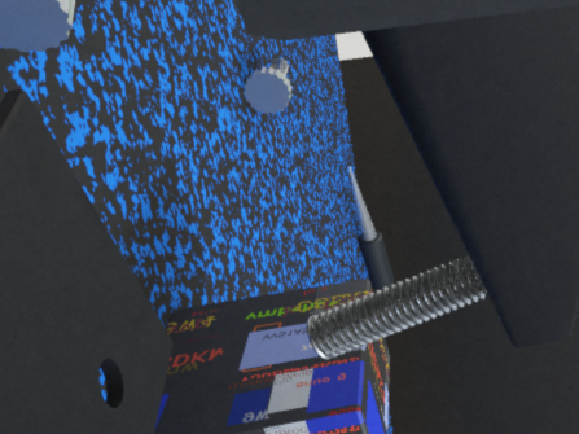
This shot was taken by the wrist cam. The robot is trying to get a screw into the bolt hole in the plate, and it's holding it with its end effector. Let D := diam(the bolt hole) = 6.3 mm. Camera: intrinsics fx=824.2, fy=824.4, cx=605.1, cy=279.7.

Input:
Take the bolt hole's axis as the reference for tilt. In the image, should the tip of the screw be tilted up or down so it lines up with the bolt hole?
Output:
up
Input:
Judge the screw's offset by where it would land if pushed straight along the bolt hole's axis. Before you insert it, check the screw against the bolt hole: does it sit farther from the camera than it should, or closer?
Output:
Closer
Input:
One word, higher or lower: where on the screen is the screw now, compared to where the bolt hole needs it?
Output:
higher
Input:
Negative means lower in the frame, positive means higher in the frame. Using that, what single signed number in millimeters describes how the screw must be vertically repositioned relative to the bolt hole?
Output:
-1 mm
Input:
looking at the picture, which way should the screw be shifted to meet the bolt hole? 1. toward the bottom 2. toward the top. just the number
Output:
1
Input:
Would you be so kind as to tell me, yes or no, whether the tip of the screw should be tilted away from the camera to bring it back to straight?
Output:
No
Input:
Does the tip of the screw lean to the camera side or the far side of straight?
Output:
It leans to the far side, by 13°.
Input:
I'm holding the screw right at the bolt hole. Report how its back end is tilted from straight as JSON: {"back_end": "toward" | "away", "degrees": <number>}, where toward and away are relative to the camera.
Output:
{"back_end": "toward", "degrees": 13}
